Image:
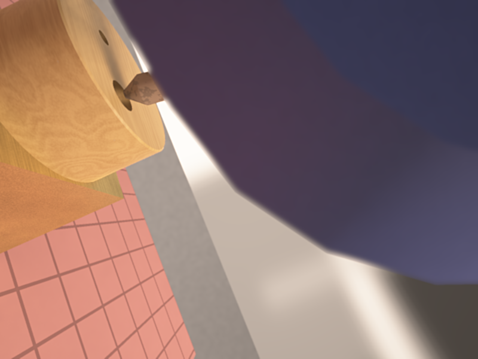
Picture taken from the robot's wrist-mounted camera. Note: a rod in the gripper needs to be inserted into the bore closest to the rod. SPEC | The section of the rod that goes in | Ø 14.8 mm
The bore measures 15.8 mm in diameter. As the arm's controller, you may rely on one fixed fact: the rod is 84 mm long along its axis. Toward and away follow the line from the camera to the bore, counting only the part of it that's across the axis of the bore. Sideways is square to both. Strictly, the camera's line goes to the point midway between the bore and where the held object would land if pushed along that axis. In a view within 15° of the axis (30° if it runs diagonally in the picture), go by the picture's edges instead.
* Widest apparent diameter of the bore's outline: 36 px
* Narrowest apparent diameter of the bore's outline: 9 px
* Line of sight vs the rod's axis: 73°
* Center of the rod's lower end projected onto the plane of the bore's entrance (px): (122, 95)
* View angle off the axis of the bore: 74°
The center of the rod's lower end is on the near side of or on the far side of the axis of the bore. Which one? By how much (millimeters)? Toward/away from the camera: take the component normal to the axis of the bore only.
Near side, 0.2 mm
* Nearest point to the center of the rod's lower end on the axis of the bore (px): (125, 94)
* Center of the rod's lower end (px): (125, 94)
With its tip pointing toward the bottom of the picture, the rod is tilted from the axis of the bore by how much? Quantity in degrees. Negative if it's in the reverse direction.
-9
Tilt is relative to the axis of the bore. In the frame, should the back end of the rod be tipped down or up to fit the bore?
up
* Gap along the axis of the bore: 1.3 mm
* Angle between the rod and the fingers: 93°
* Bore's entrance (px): (122, 95)
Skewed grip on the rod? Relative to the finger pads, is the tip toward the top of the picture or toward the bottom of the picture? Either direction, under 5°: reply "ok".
Up
